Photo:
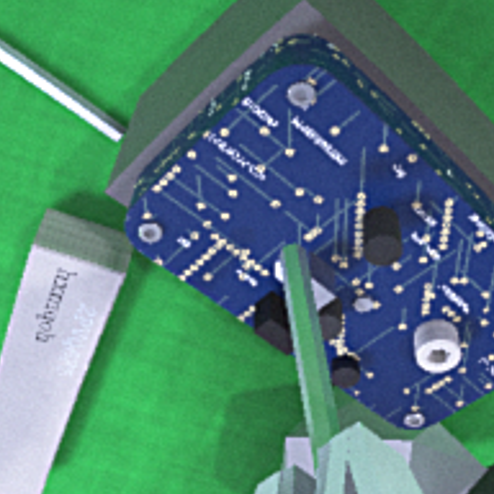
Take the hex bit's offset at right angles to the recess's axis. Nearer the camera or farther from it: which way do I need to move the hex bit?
Farther from it.

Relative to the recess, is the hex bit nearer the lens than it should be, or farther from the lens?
Nearer

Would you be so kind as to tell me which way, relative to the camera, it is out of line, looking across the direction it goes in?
Toward the camera

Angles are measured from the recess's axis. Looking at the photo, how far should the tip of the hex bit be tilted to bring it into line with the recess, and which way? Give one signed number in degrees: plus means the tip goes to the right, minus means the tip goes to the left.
7°

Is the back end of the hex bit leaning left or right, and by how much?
Right, 7°

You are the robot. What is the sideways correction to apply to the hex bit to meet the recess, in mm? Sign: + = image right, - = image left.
+23.6 mm

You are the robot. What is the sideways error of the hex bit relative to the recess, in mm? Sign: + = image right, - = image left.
-23.6 mm

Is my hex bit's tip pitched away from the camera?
No.

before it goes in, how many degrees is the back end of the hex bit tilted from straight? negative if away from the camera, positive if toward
-7°
